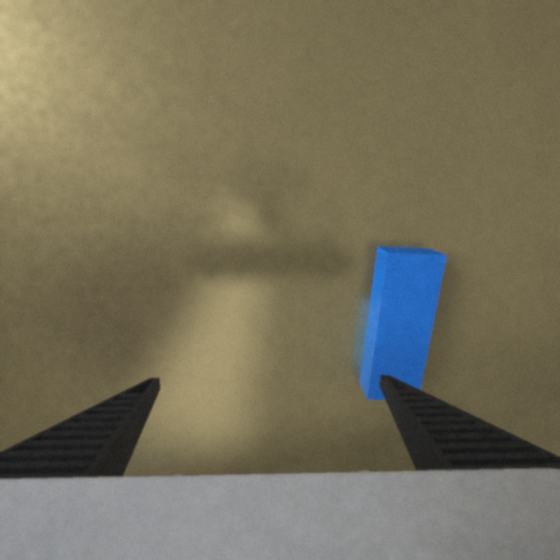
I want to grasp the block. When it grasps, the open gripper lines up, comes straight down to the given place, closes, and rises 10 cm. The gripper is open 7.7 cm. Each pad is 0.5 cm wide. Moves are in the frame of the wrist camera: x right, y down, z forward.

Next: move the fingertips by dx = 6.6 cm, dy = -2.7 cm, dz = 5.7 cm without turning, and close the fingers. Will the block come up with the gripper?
Yes
